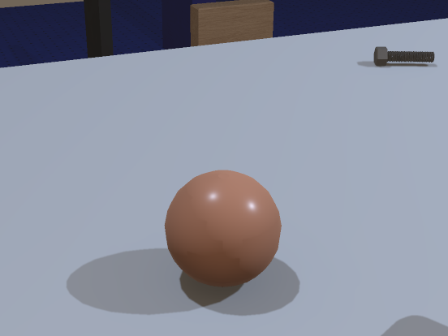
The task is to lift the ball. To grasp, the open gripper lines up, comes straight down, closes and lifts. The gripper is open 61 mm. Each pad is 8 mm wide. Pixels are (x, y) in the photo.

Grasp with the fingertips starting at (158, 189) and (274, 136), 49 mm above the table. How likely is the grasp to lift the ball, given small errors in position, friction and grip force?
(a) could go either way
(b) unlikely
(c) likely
b
